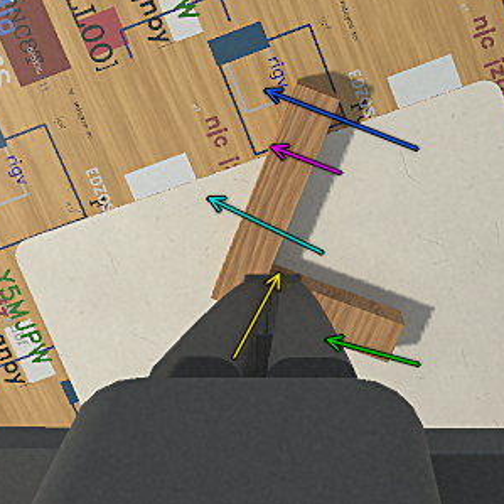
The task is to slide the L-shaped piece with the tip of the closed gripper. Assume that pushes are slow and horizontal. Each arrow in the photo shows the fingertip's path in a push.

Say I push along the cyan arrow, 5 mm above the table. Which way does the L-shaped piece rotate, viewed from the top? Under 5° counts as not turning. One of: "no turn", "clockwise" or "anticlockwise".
no turn

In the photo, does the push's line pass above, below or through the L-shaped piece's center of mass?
Through it

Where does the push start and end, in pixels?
From (321, 252) to (209, 198)
